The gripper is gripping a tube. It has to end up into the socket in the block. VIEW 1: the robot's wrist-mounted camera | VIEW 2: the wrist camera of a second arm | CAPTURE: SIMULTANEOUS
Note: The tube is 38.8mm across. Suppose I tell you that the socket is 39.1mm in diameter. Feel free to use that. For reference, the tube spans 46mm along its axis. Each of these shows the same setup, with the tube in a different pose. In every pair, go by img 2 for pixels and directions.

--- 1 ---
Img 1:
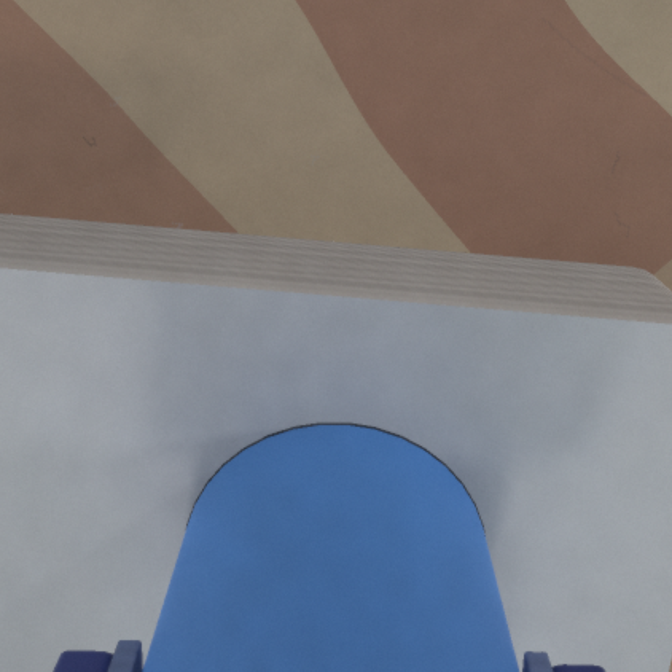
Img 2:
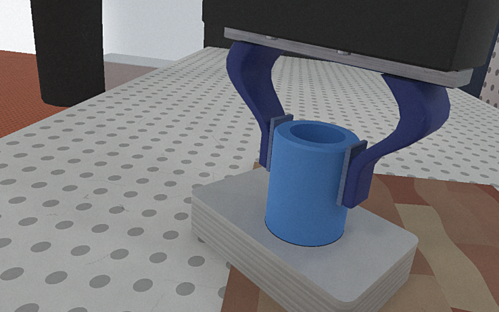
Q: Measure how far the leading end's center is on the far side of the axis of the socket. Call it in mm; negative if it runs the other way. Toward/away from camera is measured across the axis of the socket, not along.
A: 0.0
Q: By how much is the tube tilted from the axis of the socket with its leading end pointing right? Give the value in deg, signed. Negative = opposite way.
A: 0
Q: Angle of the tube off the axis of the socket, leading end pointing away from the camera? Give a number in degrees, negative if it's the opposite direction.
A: 0
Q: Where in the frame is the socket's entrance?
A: (304, 221)
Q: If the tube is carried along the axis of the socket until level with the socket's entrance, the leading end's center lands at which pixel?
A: (304, 221)
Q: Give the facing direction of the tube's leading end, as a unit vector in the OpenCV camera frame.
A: [-0.12, 0.93, 0.35]

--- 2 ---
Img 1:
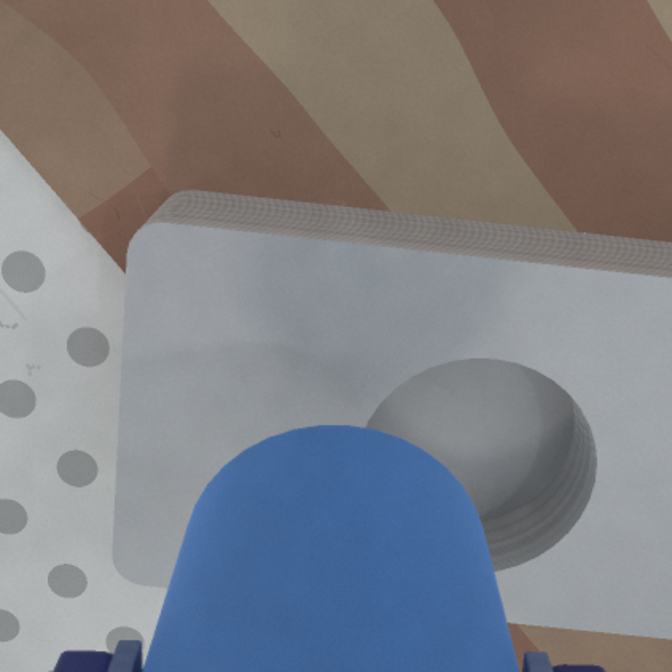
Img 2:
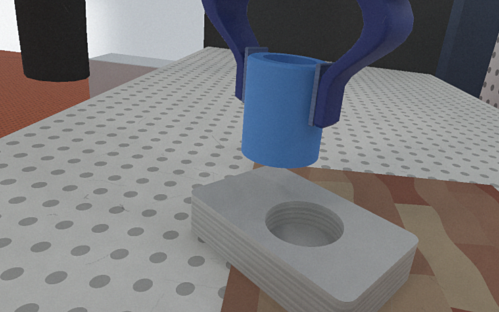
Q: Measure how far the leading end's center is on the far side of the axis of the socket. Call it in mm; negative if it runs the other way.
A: +15.8
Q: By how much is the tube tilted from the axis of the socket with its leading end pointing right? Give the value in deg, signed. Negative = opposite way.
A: 0
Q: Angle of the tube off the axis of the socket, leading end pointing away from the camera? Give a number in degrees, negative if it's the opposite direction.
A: 0
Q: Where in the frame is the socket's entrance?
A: (304, 221)
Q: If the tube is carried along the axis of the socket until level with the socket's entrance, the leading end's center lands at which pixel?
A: (274, 201)
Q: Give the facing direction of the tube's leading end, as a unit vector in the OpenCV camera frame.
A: [-0.12, 0.93, 0.35]

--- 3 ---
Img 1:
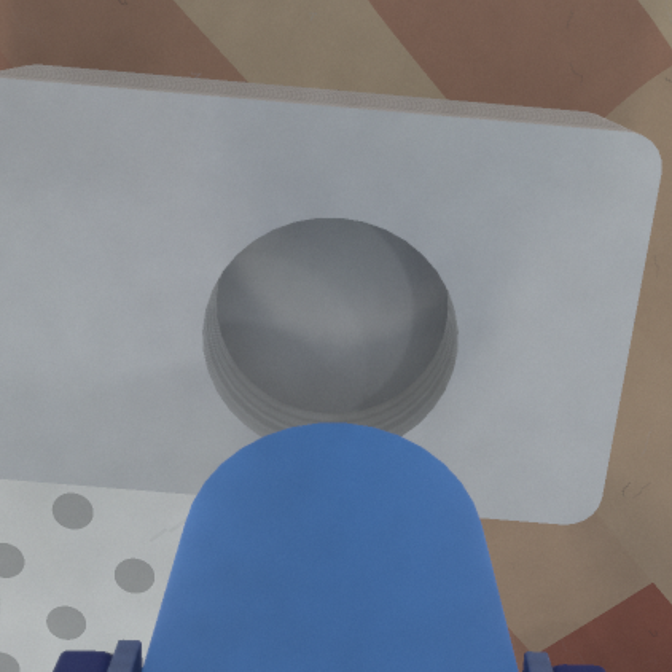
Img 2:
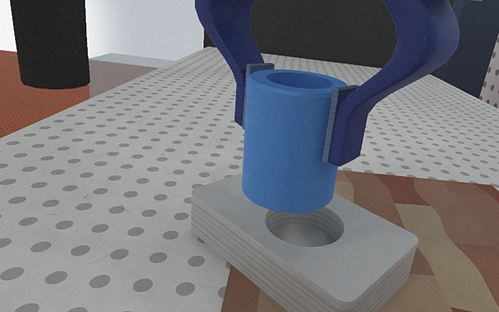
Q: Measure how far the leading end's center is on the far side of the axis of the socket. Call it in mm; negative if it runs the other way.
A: -16.0
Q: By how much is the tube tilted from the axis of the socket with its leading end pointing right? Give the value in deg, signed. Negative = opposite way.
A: +1
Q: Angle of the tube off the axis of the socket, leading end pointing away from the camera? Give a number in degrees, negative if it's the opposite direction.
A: +2
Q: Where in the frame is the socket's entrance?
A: (304, 221)
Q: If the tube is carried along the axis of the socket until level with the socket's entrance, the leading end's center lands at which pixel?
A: (281, 238)
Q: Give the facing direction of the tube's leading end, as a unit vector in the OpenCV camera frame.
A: [-0.11, 0.92, 0.37]

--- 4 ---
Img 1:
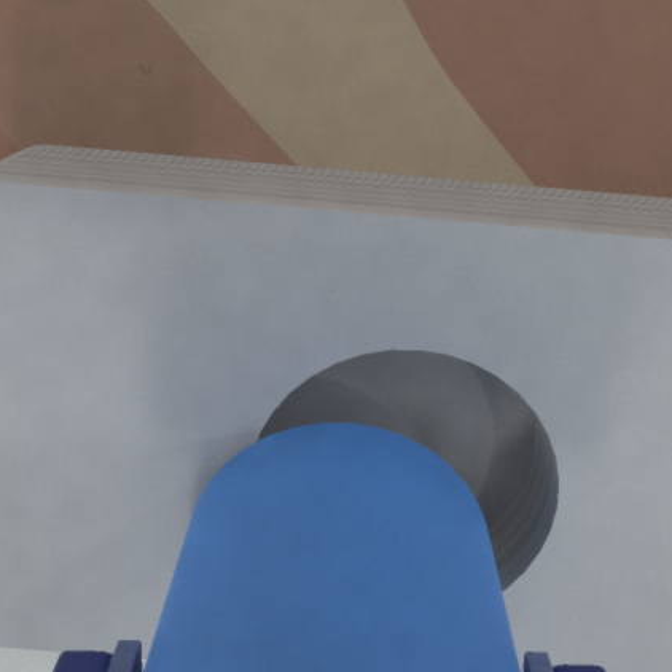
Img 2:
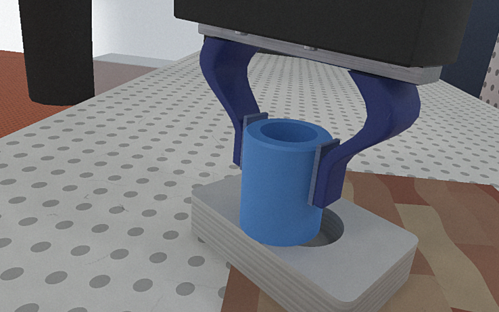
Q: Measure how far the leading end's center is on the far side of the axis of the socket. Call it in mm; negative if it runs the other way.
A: -3.0
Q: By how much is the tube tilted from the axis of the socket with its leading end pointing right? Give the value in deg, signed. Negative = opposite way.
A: +1
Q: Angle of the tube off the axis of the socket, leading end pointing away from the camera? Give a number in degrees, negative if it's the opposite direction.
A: +1
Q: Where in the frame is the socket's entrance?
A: (304, 221)
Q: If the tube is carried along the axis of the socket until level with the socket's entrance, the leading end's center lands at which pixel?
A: (280, 221)
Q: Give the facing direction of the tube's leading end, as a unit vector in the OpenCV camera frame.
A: [-0.11, 0.93, 0.36]

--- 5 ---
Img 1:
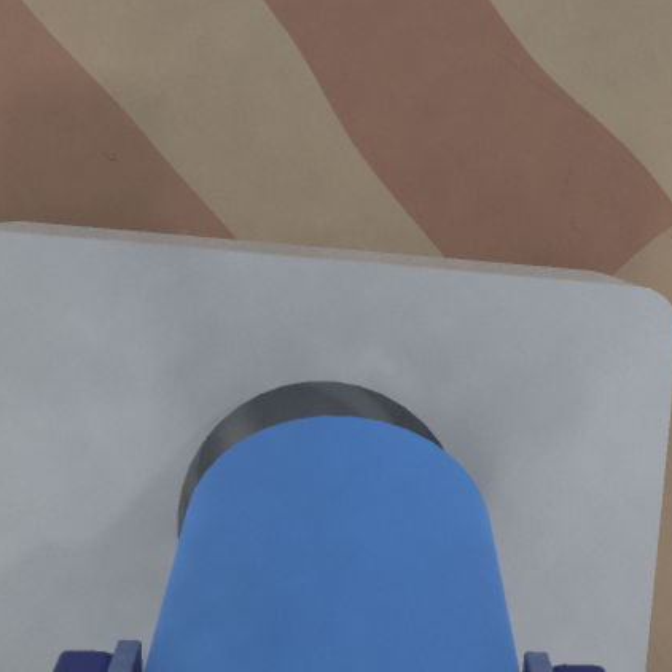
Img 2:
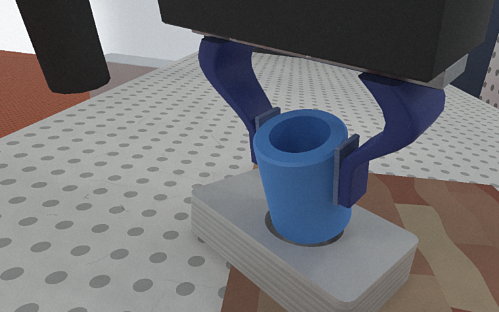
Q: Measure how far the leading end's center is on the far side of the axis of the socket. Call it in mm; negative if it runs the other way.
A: -0.6
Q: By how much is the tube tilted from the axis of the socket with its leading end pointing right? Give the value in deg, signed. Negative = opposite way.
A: +12
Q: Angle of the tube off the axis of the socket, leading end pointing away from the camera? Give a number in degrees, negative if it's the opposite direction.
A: +18
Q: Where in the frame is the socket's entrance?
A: (304, 221)
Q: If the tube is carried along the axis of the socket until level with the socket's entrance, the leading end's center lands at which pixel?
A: (309, 223)
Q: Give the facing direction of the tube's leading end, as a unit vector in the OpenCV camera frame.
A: [0.11, 0.79, 0.60]

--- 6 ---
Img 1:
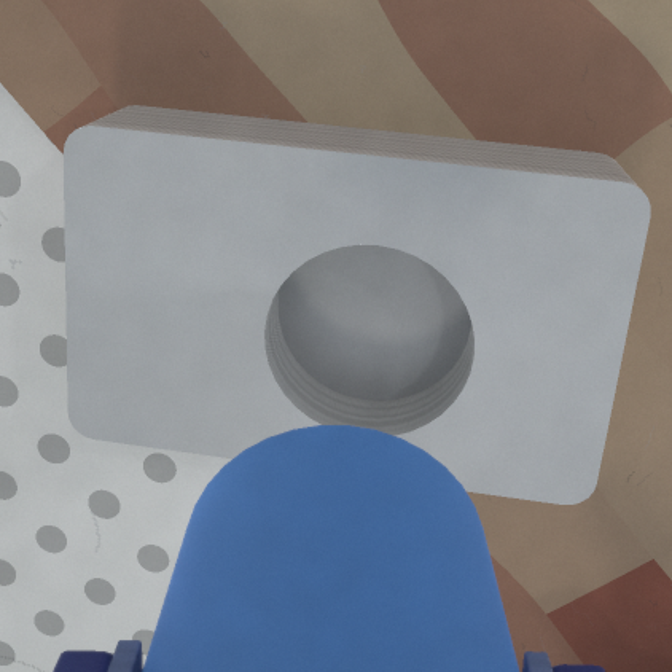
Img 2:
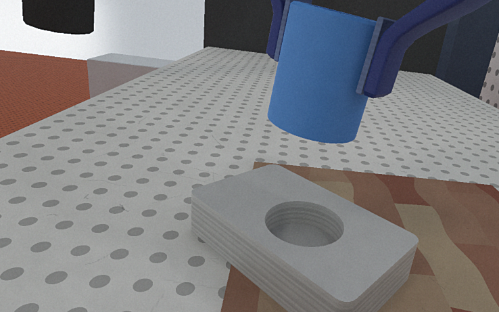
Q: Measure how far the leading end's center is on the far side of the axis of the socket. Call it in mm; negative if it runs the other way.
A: -4.9
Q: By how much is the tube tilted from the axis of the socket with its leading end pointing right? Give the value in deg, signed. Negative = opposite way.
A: -6
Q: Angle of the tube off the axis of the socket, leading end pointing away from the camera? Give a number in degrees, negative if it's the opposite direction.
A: +1
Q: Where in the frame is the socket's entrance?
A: (304, 221)
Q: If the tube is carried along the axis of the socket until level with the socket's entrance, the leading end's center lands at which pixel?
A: (297, 226)
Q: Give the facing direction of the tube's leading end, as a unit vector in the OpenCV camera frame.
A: [-0.23, 0.90, 0.37]
